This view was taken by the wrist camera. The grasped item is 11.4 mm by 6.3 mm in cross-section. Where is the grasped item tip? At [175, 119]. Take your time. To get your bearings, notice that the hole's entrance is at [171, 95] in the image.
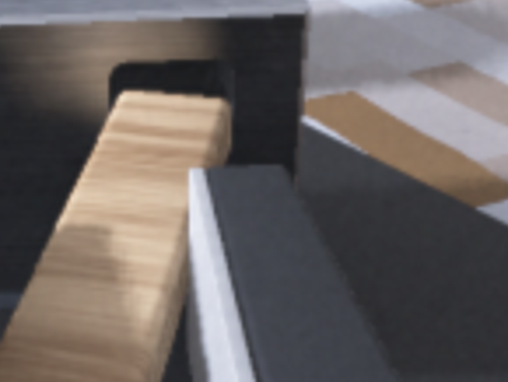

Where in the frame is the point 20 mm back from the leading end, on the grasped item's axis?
[131, 233]

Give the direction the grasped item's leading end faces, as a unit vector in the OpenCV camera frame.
[0.30, -0.51, 0.80]

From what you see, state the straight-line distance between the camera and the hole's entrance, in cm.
11.5 cm

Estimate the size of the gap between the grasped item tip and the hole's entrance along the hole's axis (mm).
3.7

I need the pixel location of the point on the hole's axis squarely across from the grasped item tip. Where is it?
[174, 110]

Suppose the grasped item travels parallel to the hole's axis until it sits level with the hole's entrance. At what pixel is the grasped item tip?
[172, 104]

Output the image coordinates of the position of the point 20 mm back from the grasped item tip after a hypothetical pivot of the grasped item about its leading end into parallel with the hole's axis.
[196, 217]

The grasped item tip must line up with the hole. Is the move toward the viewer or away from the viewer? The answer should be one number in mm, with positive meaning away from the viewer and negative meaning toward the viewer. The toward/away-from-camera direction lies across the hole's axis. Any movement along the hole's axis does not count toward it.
-1.0

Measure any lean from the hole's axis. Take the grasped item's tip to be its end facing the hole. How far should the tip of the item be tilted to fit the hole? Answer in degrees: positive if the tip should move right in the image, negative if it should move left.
-16.8°

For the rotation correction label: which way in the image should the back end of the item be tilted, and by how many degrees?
Right, 16.8°

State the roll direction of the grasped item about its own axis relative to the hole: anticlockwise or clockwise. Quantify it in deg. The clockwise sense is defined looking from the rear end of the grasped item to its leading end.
0.0°

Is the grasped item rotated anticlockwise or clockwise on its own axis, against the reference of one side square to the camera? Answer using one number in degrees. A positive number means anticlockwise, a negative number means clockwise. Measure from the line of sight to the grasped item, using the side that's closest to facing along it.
18.0

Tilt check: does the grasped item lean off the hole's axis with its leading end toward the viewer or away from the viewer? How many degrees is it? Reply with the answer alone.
2.5° toward

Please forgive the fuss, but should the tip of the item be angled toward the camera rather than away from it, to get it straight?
No

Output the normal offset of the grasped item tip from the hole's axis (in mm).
1.0
